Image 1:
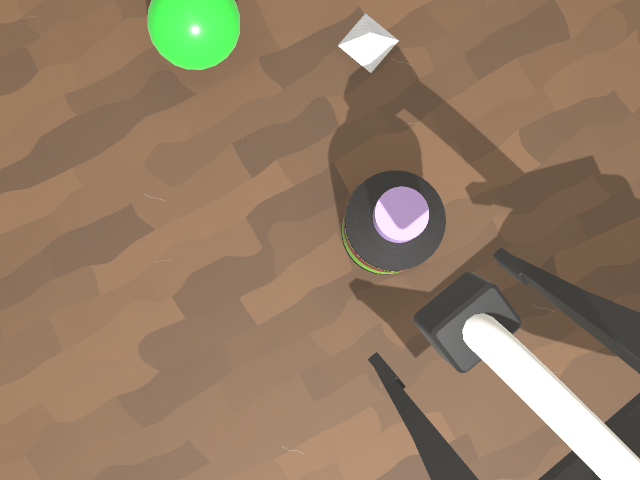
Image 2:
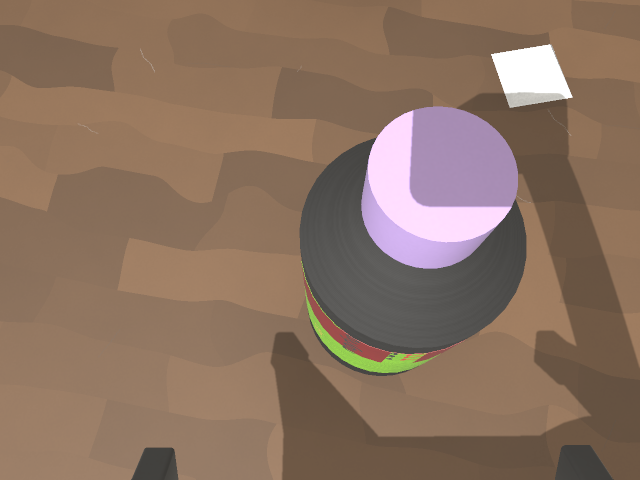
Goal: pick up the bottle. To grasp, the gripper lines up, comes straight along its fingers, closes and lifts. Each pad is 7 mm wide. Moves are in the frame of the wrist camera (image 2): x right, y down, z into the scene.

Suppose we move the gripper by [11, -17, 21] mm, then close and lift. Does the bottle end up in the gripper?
No
